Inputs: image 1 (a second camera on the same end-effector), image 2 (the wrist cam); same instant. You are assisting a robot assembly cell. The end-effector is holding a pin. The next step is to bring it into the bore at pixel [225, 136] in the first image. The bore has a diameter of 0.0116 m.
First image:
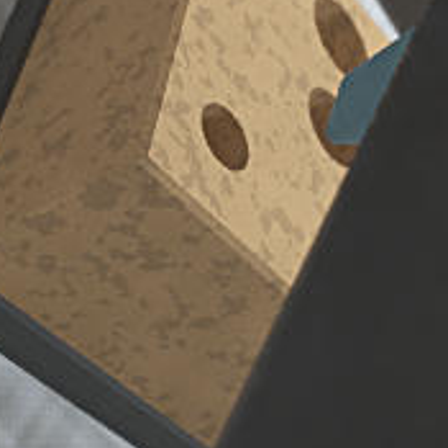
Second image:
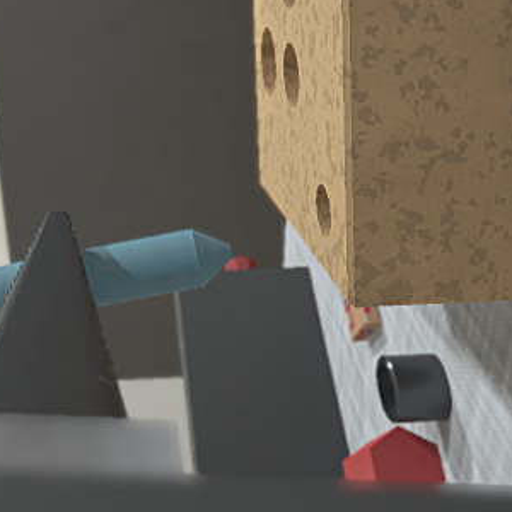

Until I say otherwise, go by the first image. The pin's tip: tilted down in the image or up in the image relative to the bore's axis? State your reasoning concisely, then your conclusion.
Tip at (332, 135)
10 mm back along its center line: (386, 97)
If it were straight, that would be at (393, 106)
The difference has a component of 10.7 px up in the image
At about 7.39 px/mm, that's 10.7 / 7.39 = 1.4 mm
Its back end leans asin(1.4 / 10) = 8° that way, so its tip points down in the image
Answer: down

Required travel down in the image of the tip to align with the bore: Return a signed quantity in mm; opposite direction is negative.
-6.6

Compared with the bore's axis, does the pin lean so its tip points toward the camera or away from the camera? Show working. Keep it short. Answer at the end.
Tip at (332, 135)
10 mm back along its center line: (386, 97)
If it were straight, that would be at (393, 106)
The difference has a component of 1.7 px toward the camera
At about 2.8 px/mm, that's 1.7 / 2.8 = 0.6 mm
Its back end leans asin(0.6 / 10) = 3° that way, so its tip points away from the camera
Answer: away

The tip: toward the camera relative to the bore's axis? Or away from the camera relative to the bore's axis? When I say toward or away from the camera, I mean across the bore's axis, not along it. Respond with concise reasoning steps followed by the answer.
The first image: tip at (332, 135), bore at (225, 136)
The second image: tip at (231, 251), bore at (323, 210)
Let g be the gap along the axis, d the offset away from the first image's camera, and s the offset downward in the first image
s ≈ 6.6 mm
In the first image it looks 12.8 mm out along the axis: 0.87 g + 0.5 d - 0.01 s = 12.8
In the second image it looks 7.0 mm across the axis (down is positive): -0.8 d - 0.6 s = 7.0
Solving: g = 22.7 mm, d = -13.7 mm
Answer: toward

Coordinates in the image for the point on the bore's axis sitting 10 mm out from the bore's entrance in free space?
(278, 110)

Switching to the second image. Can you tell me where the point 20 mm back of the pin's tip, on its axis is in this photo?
(132, 269)

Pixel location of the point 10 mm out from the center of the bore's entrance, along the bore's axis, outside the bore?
(277, 213)

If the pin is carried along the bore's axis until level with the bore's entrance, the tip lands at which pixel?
(344, 245)

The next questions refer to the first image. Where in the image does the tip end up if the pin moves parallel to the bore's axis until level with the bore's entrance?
(201, 198)

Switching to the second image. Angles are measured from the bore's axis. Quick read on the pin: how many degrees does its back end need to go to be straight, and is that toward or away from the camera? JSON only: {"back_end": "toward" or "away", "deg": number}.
{"back_end": "toward", "deg": 5}

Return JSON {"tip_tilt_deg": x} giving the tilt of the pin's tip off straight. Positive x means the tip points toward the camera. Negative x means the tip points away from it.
{"tip_tilt_deg": 5}
